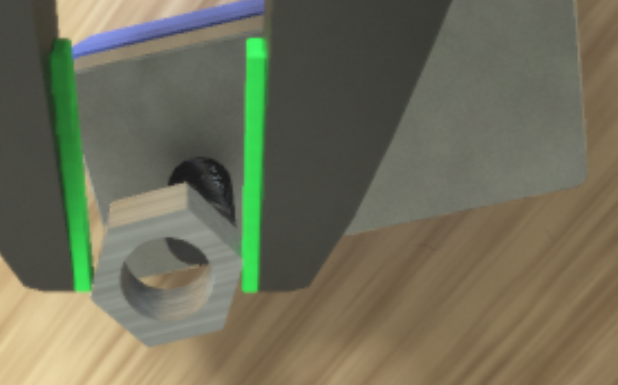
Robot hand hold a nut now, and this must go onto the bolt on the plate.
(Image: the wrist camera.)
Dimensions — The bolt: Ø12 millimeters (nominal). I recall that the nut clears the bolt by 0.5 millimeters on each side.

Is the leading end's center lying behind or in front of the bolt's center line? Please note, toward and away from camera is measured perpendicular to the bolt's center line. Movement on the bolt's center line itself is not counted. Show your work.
Leading end at (167, 250), bolt at (199, 233)
Gap along the axis ≈ 13.0 mm
Pushed straight on, it lands at (170, 217)
Its miss has a component of 15.2 px toward the viewer
Scale that way ≈ 5.79 px/mm
Offset = 15.2 / 5.79 = 2.6 mm
=> In front
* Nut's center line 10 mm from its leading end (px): (166, 279)
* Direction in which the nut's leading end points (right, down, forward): [-0.04, -0.43, 0.90]
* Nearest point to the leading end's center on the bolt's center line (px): (199, 267)
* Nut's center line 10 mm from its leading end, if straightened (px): (164, 278)
